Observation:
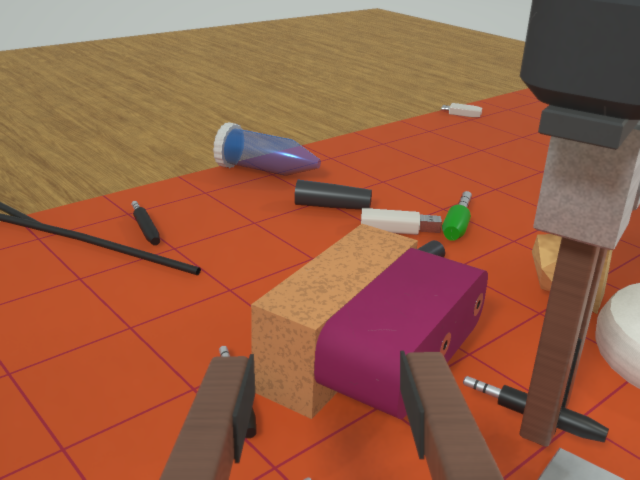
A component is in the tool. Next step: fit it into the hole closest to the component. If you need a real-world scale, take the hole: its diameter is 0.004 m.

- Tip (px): (464, 380)
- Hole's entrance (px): (445, 345)
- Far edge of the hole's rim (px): (446, 345)
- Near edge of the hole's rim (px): (443, 344)
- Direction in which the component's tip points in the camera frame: [-0.85, -0.27, 0.46]
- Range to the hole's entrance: 27.1 cm
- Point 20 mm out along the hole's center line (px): (496, 364)
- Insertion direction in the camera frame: [-0.85, -0.27, 0.46]
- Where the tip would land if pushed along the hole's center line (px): (437, 369)
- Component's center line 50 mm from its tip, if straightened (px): (605, 435)

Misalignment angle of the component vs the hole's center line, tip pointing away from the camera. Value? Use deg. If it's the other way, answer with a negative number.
0
